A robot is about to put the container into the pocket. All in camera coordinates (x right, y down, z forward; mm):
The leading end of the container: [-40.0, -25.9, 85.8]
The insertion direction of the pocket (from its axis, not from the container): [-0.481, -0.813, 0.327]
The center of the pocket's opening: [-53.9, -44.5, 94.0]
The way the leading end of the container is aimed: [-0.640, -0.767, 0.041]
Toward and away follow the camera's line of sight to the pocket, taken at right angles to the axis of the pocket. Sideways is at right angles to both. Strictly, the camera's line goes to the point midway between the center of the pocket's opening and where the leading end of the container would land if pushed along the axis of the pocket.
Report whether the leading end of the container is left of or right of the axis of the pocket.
right

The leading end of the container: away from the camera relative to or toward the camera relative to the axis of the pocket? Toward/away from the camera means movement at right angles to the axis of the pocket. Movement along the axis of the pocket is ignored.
toward

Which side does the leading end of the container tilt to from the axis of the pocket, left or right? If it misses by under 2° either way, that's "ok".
left

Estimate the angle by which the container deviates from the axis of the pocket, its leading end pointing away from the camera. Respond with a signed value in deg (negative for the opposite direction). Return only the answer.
-13
